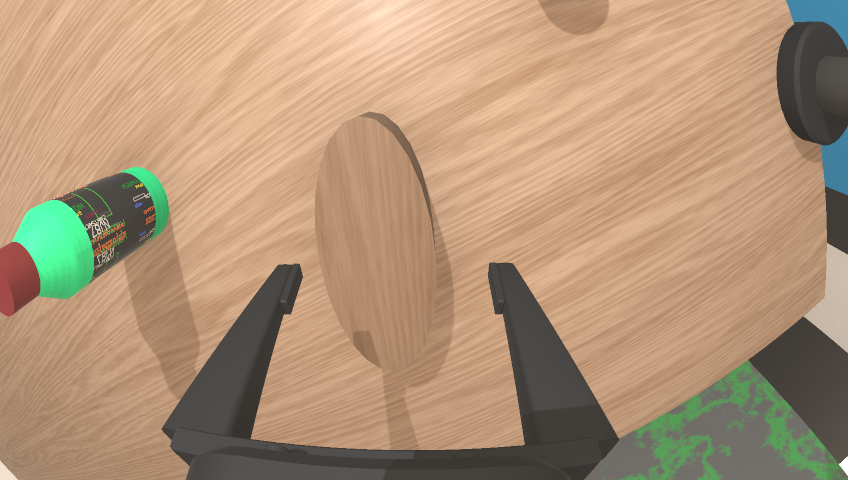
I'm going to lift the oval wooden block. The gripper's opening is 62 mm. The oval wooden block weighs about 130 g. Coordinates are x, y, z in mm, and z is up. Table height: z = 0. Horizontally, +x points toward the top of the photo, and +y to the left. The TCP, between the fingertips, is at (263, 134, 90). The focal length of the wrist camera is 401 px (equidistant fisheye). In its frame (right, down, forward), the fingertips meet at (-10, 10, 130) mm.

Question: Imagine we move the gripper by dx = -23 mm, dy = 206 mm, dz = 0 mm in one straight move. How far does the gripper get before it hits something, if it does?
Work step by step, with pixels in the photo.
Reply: Path of the gripper's tip: (393, 269) to (24, 299)
Height above the table: 90 mm to 90 mm
After 119 mm, a finger hits the bottle at (63, 286).
Answer: About 119 mm

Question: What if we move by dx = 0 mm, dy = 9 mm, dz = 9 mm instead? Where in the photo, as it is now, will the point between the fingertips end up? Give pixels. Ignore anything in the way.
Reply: (361, 282)

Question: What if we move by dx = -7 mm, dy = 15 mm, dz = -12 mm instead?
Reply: (355, 274)

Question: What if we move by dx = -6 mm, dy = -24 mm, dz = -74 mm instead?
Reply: (450, 217)

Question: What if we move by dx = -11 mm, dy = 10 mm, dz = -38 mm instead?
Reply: (377, 255)

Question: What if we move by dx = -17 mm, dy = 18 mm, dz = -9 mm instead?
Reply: (348, 301)

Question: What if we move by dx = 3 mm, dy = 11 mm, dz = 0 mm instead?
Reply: (358, 261)

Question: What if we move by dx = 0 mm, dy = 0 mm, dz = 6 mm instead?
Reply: (392, 278)

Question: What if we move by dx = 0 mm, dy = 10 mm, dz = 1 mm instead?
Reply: (361, 270)
